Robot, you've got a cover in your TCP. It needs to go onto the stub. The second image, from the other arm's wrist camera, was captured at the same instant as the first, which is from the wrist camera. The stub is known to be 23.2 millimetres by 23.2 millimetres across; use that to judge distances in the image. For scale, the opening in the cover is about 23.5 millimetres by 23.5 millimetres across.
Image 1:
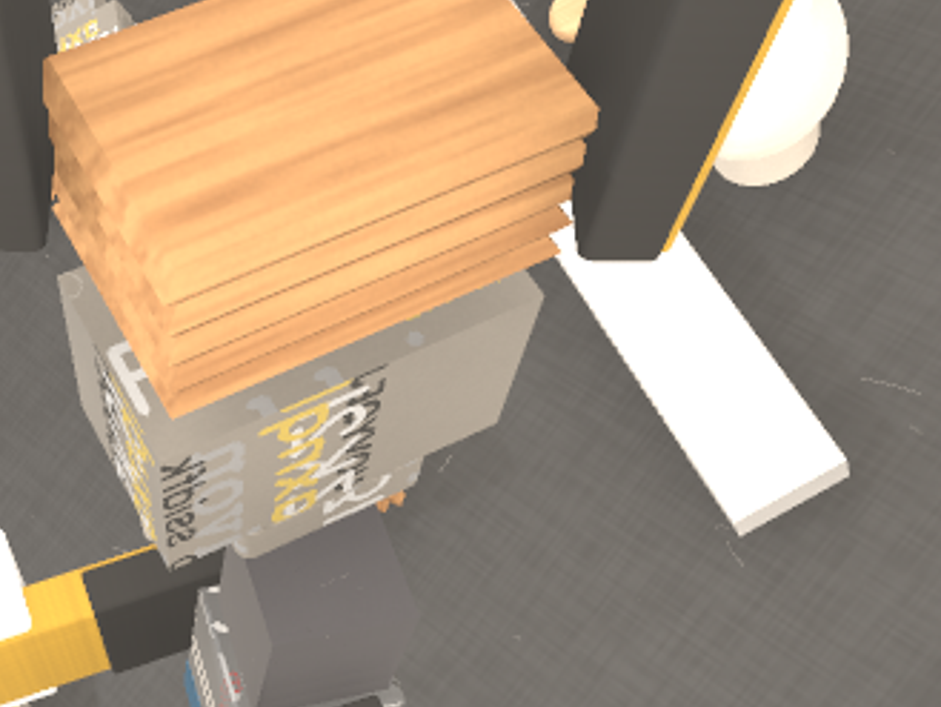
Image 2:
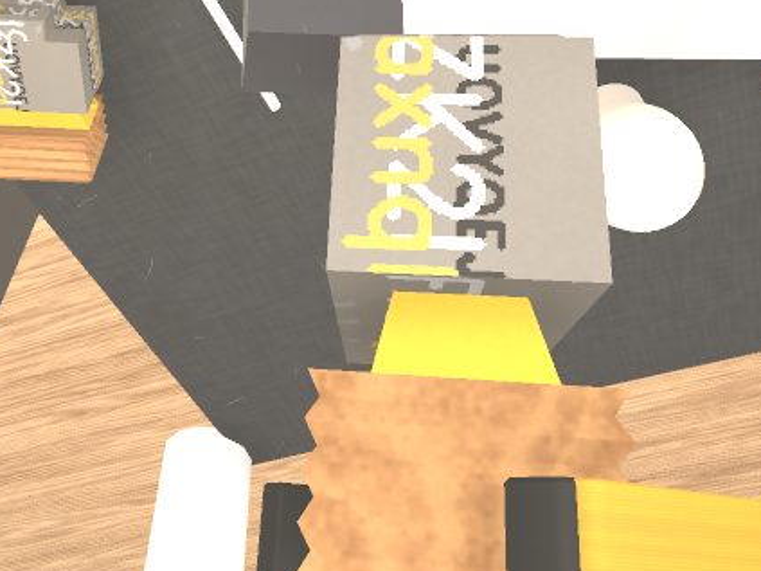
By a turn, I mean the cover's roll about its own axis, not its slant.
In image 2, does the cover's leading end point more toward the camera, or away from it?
Away

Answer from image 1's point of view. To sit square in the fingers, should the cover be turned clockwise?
Yes

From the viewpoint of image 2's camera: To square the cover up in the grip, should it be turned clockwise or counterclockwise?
Clockwise

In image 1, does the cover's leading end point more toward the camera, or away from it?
Away
